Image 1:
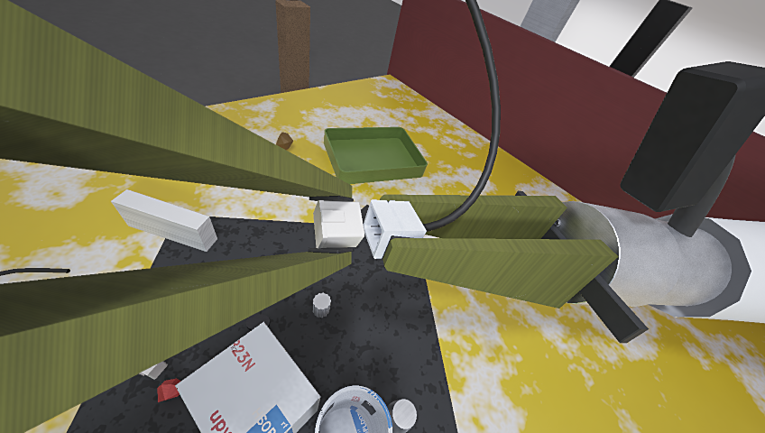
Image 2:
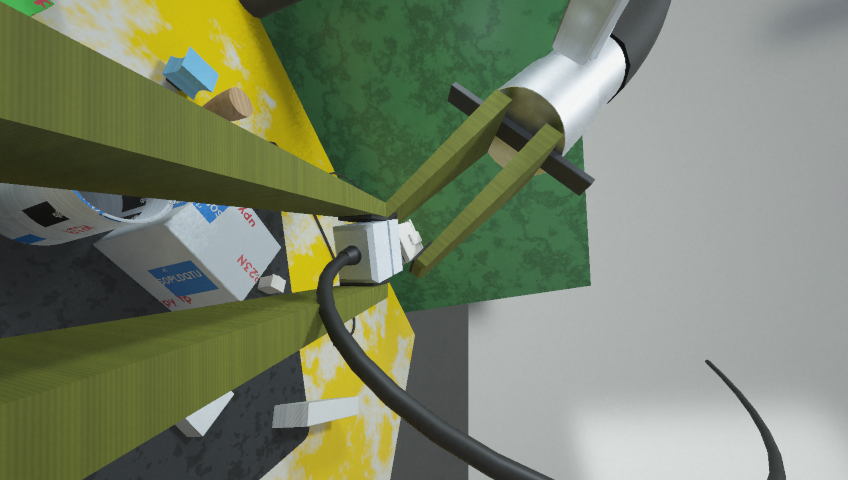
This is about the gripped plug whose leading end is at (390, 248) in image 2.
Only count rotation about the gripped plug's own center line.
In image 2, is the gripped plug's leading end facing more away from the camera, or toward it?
Toward
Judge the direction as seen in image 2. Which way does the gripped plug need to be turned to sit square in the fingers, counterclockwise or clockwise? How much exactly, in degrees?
27° counterclockwise
